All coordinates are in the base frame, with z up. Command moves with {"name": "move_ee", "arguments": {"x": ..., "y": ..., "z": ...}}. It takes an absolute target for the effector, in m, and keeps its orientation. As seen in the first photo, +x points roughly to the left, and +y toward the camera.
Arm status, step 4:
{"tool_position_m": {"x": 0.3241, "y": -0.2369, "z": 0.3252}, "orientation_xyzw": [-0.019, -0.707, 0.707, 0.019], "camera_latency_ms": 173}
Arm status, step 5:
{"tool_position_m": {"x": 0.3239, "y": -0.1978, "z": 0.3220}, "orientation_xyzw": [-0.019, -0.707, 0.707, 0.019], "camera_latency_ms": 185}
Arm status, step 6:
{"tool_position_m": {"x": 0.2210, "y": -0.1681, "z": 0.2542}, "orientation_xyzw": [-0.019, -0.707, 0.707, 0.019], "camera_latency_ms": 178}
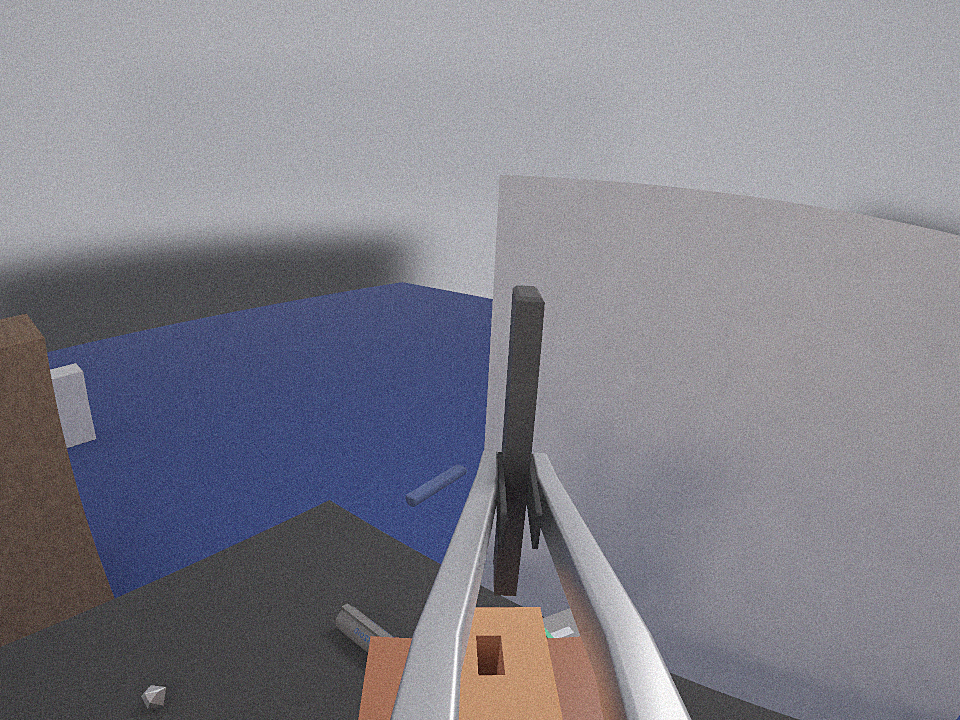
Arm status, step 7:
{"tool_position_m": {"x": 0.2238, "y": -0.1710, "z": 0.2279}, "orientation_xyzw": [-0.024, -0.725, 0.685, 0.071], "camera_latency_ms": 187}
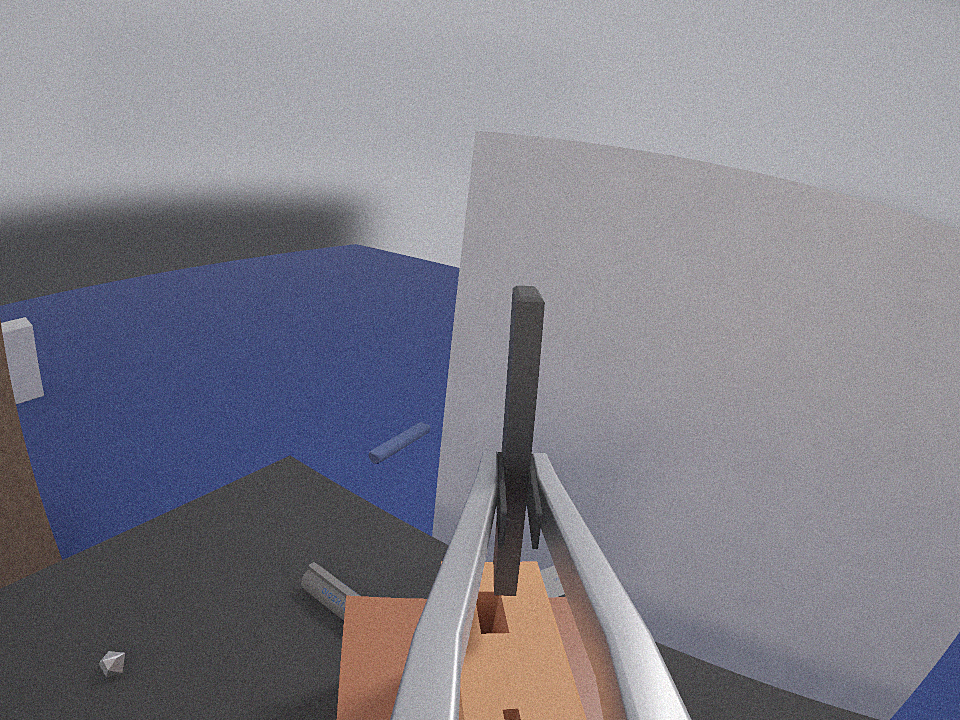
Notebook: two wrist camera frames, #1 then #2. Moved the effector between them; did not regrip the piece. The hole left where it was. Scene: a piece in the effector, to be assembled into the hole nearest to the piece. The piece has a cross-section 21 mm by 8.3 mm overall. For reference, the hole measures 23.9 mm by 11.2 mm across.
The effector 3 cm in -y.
{"name": "move_ee", "arguments": {"x": 0.2238, "y": -0.2010, "z": 0.2279}}
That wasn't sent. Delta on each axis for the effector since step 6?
{"x": 0.0028, "y": -0.0029, "z": -0.0263}
